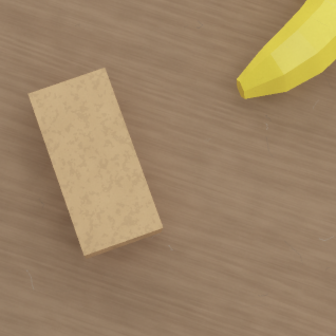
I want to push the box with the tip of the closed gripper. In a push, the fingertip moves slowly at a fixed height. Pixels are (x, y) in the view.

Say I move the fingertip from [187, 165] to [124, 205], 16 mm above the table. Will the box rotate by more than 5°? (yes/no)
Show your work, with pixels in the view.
In the view, it goes mostly left.
The center of mass is at [95, 164].
The push's line passes below the center of mass.
Pushing left, below the center of mass, turns it clockwise.
Answer: yes
